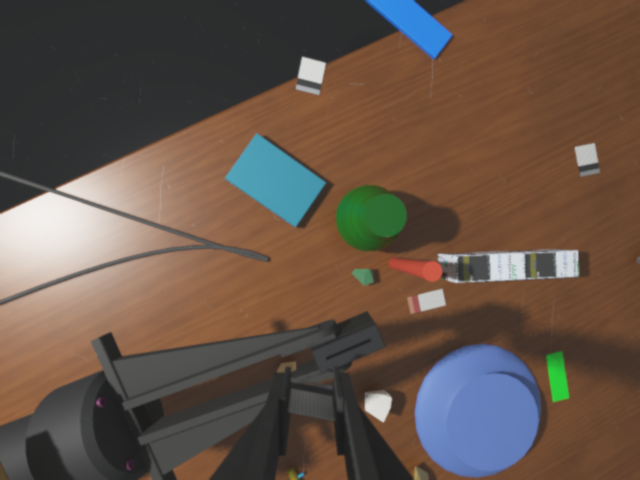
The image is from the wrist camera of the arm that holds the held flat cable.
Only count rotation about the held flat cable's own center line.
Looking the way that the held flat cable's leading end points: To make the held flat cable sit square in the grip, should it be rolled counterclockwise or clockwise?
Counterclockwise

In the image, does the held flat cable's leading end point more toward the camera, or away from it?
Away
